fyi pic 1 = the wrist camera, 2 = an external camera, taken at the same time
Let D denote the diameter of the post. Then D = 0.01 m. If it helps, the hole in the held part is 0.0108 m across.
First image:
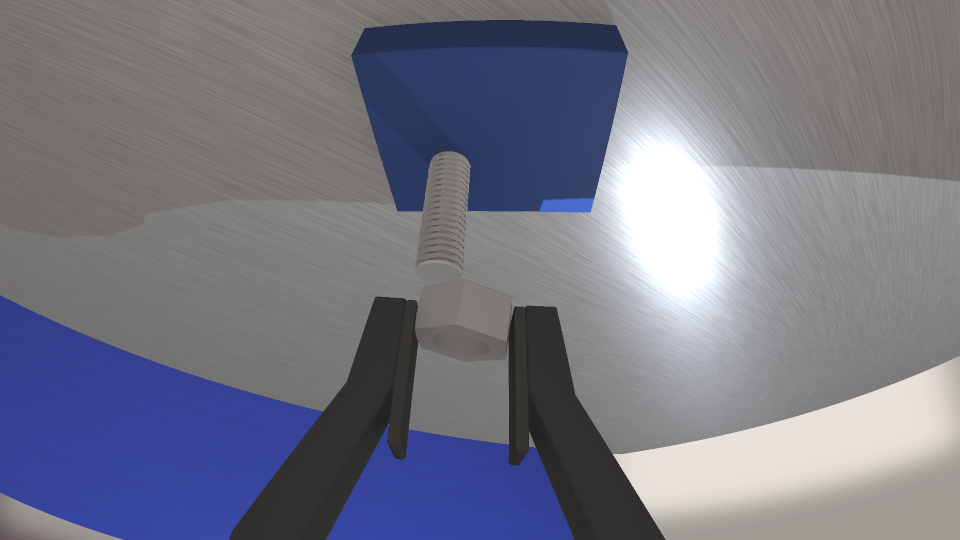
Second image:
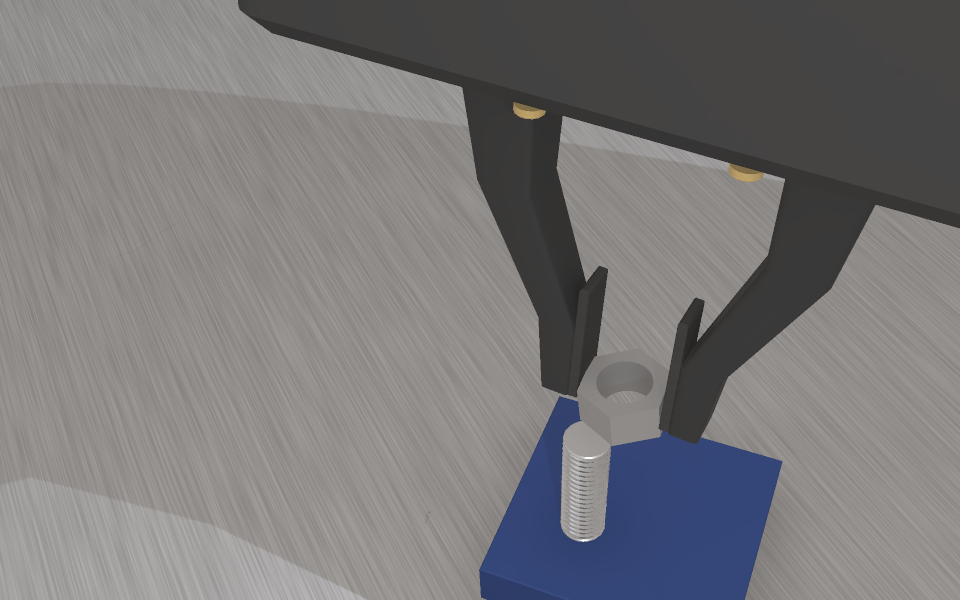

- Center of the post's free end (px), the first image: (438, 274)
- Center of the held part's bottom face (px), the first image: (468, 302)
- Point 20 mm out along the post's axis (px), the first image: (430, 370)
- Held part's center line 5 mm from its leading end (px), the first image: (464, 327)
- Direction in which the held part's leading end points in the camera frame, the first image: [0.15, -0.85, 0.50]
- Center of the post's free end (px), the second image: (587, 438)
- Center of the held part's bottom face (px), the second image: (626, 411)
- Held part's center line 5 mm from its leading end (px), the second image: (625, 394)
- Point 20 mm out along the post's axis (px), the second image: (590, 373)
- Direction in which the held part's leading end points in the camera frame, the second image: [0.14, 0.73, 0.67]
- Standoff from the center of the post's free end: 7.8 mm
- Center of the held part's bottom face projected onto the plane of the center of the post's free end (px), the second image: (624, 435)
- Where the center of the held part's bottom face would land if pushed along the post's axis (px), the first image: (470, 266)
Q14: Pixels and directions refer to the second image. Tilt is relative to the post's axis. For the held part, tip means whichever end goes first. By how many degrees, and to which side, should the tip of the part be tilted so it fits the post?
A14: 6° to the left
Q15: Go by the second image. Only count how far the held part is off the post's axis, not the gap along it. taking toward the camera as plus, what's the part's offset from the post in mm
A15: -1.5 mm
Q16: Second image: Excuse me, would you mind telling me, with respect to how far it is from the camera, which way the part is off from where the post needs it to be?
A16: Too far from the camera
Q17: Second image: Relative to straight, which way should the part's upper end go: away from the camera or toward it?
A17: Its upper end should go toward the camera.
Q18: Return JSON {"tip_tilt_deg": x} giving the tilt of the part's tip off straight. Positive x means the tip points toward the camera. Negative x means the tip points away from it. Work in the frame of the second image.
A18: {"tip_tilt_deg": 2}
